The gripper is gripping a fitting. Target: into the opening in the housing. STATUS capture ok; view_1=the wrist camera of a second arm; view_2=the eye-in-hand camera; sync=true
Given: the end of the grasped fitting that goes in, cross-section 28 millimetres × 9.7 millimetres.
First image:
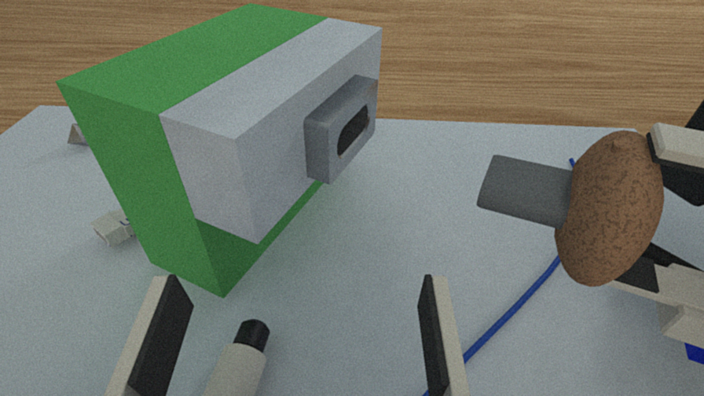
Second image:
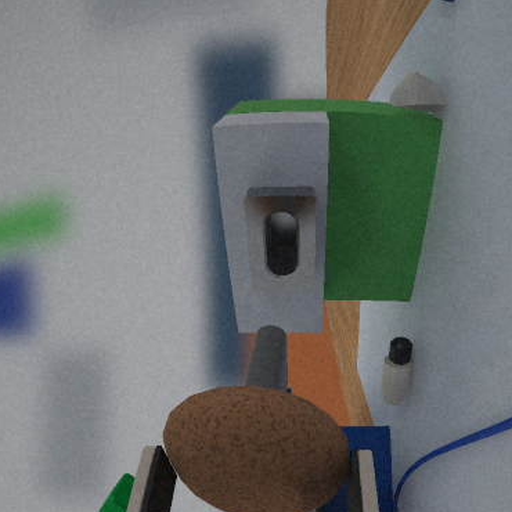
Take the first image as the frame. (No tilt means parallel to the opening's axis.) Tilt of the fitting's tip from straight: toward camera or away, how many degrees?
Away, 3°
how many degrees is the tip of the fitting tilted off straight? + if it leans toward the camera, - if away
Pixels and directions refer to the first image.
-3°
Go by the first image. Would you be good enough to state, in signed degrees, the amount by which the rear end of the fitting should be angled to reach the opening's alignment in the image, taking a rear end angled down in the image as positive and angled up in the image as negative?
+3°
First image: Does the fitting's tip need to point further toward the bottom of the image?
No
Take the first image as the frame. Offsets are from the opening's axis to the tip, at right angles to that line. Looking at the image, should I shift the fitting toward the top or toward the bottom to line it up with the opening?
Shift it toward the top of the image.
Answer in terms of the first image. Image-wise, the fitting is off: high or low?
Low
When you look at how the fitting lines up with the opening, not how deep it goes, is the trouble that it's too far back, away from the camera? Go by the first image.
No
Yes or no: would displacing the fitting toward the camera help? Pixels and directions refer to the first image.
No
